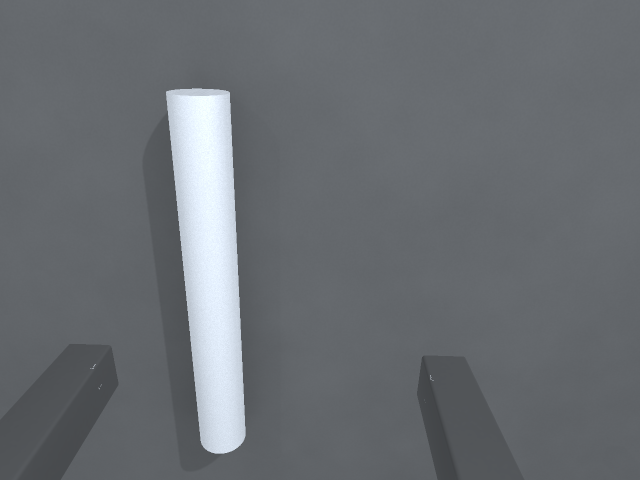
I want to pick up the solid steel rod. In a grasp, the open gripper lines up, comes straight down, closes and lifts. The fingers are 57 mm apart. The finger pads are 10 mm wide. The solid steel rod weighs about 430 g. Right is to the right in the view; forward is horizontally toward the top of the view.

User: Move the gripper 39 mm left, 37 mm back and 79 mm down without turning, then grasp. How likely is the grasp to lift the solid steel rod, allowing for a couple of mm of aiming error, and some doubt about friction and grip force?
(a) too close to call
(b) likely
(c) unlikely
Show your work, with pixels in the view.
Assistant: Open fingertips: [118, 307] and [269, 312]
Their height above the table: 26 mm
Way in: clear.
Between the pads: nothing. They close 5 mm short of it.
Answer: c

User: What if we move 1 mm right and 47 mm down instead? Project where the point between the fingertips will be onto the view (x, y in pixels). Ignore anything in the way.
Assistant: [292, 260]

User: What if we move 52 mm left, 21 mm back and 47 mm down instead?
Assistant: [116, 320]

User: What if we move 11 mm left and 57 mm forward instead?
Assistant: [171, 41]

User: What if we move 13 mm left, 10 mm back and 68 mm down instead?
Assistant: [255, 259]

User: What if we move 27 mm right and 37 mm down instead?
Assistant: [387, 277]

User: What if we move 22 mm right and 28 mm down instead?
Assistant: [372, 296]

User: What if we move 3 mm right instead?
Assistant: [283, 371]

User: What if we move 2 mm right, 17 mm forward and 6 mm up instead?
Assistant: [270, 309]
